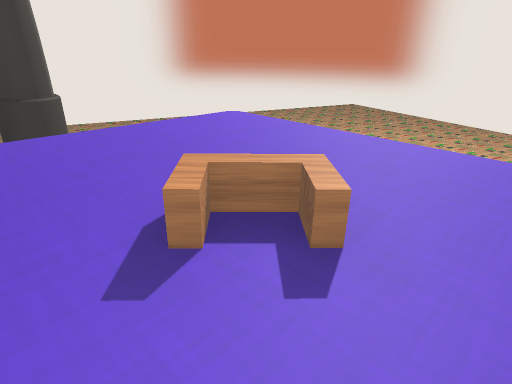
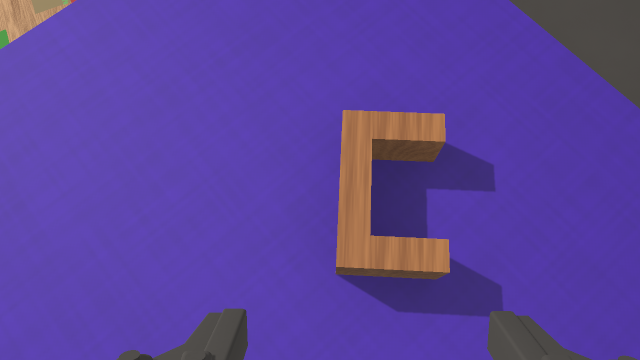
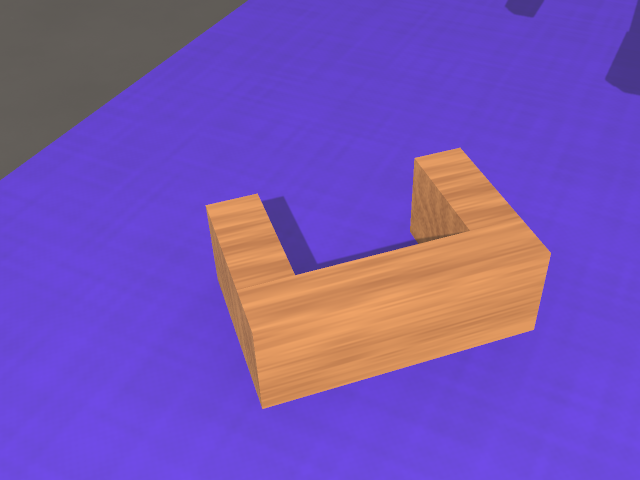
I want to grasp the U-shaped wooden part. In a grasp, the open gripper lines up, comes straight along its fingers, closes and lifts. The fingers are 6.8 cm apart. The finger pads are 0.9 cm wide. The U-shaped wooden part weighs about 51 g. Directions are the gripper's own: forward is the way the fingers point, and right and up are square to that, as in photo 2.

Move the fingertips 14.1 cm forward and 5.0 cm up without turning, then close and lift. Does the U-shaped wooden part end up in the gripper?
No

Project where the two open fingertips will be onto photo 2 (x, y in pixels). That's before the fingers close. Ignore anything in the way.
(289, 115) and (411, 115)

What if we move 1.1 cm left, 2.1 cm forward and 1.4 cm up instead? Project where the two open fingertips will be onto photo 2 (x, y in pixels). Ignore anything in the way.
(225, 252) and (436, 254)

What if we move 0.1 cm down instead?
(247, 331) and (487, 334)

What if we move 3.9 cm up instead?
(242, 195) and (498, 196)

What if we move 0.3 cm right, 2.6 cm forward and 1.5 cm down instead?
(271, 327) and (469, 329)
